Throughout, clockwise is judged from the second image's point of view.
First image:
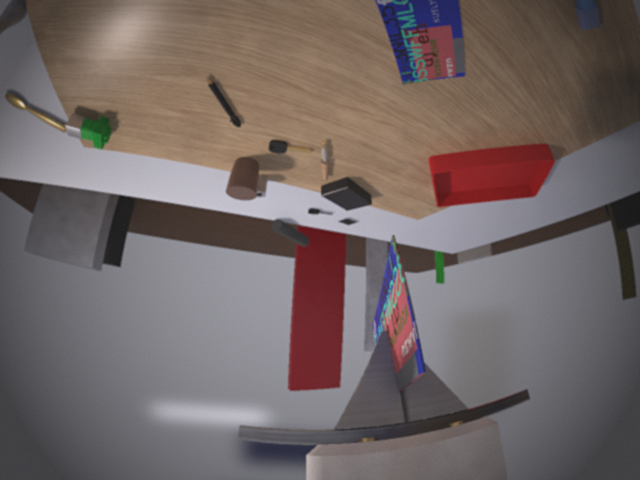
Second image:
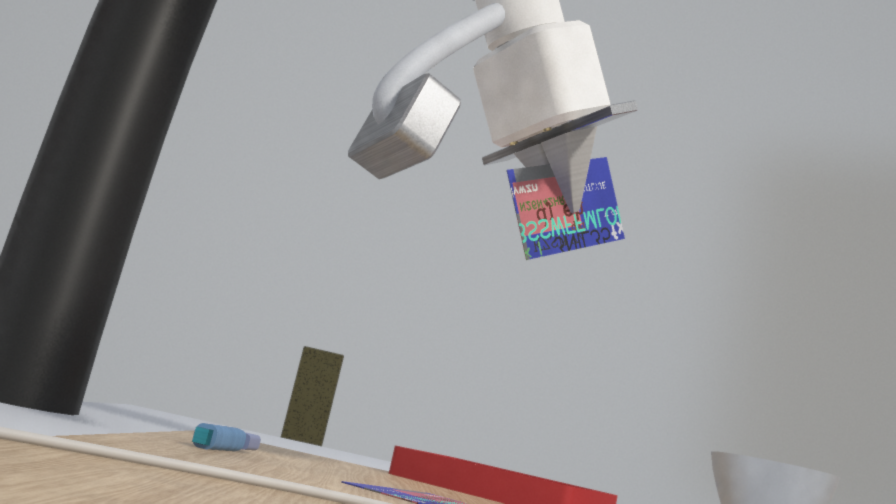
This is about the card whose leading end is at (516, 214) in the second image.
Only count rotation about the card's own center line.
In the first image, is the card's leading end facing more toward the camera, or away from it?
Toward
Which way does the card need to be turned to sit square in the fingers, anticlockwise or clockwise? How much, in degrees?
0 degrees
